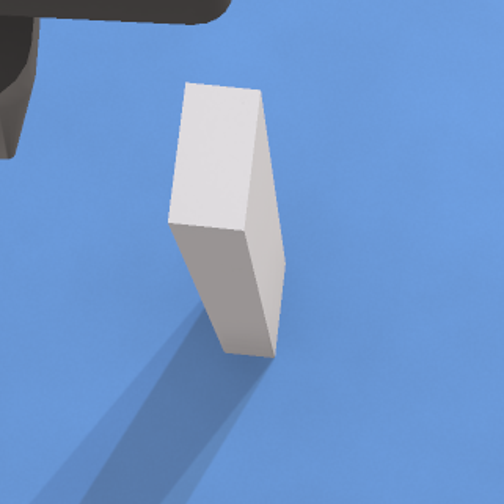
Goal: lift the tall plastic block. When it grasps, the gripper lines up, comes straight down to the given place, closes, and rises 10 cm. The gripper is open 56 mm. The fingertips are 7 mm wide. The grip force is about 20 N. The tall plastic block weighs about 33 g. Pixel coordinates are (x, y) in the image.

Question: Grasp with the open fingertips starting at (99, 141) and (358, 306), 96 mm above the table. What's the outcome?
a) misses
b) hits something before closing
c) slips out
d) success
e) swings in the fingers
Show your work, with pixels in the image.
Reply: Way in: clear.
The fingers overlap it by 32 mm from their tips.
Width at the pads: 17 mm
Once gripped, the pads press on it head-on.
Weight: about 33 g
Center of mass: (239, 247), 3 mm horizontally from the middle of where it's gripped
The pads can hold that.
Answer: d
